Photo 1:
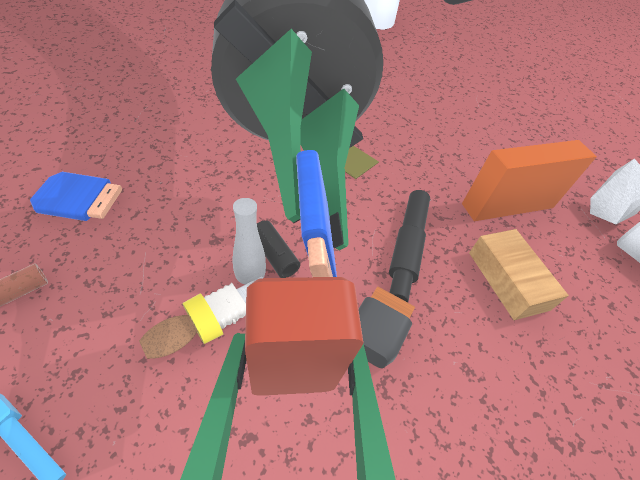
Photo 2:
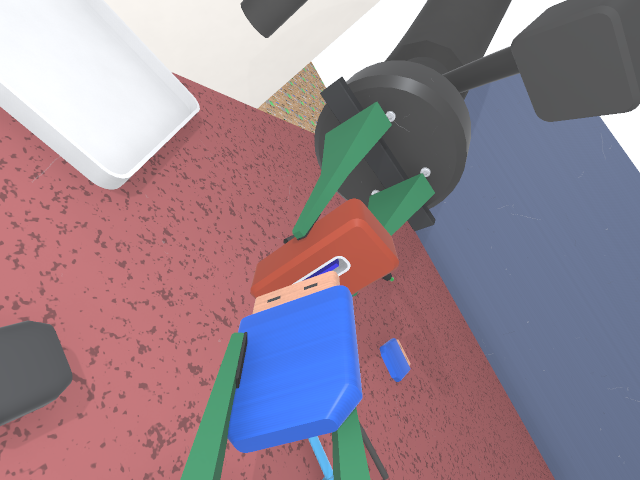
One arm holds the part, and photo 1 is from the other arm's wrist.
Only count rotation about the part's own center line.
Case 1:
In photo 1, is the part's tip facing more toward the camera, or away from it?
Toward
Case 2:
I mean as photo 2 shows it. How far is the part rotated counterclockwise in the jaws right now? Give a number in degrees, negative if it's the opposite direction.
30
